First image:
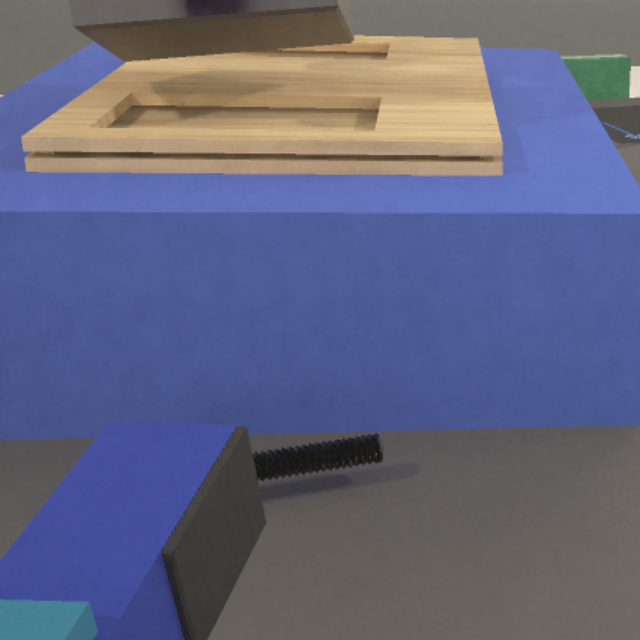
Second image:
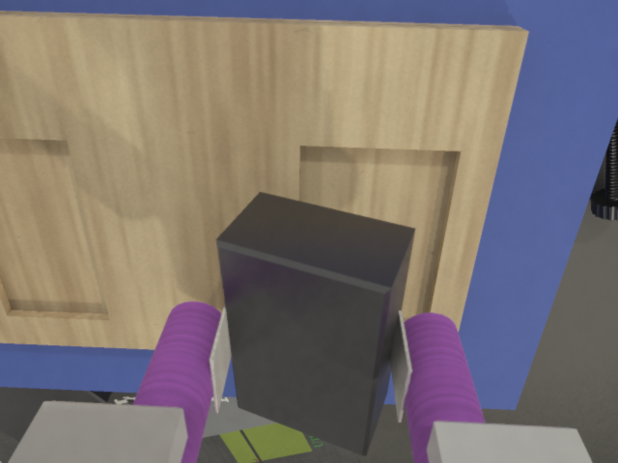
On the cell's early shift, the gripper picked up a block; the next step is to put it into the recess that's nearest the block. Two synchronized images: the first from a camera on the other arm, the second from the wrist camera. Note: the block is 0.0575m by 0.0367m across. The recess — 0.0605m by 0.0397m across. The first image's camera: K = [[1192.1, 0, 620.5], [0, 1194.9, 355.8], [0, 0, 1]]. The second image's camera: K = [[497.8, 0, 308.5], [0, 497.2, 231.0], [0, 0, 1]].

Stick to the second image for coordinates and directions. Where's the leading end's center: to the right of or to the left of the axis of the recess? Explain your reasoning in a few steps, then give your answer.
Leading end at (330, 299), recess at (369, 251)
Gap along the axis ≈ 15.2 mm
Pushed straight in, it lands at (330, 265)
Its miss has a component of 39.8 px left
Scale that way ≈ 3.57 px/mm
Offset = 39.8 / 3.57 = 11.1 mm
Answer: Left

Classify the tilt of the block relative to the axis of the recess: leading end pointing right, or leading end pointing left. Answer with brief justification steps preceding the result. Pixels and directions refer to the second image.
Leading end at (330, 299)
20 mm back along its center line: (300, 356)
If it were straight, that would be at (330, 355)
The difference has a component of 31.2 px left
At about 4.42 px/mm, that's 31.2 / 4.42 = 7.1 mm
Its rear end leans asin(7.1 / 20) = 21° that way, so its leading end points right
Answer: Right

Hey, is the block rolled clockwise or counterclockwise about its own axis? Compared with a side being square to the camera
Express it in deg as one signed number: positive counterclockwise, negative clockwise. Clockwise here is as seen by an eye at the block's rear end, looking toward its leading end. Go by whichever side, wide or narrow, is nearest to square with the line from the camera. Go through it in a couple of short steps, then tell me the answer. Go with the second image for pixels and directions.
Across its leading end, its midline runs from (270, 281) to (396, 318)
Square to the camera, that would run from (272, 267) to (391, 332)
So it's rolled about 18° counterclockwise
Answer: 18

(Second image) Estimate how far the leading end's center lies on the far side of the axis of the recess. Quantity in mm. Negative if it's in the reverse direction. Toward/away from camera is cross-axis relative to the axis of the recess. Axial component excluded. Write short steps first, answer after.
The second image: leading end at (330, 299), recess at (369, 251)
The first image: leading end at (224, 37), recess at (247, 111)
Let g be the gap along the axis, d the offset away from the second image's camera, and s the offset to the right in the second image
s ≈ -11.1 mm
In the second image it looks 11.2 mm out along the axis: 0.55 g + 0.83 d + 0.06 s = 11.2
In the first image it looks 17.1 mm out along the axis: 0.98 g + 0.01 d - 0.2 s = 17.1
Solving: g = 15.1 mm, d = 4.3 mm
Answer: 4.3

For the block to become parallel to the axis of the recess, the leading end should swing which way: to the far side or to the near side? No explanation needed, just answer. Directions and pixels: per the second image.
Far side

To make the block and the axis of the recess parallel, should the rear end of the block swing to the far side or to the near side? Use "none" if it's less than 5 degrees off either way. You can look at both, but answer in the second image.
none
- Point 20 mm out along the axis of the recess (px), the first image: (240, 23)
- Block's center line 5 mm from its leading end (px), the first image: (222, 16)
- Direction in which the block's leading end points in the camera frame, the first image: [0.11, 0.99, 0.06]
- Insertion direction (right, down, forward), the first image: [-0.05, 0.92, 0.39]
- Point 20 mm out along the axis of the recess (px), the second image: (375, 295)
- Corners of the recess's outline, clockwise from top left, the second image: (299, 145), (461, 151), (425, 335), (297, 330)
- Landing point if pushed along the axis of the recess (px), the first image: (229, 101)
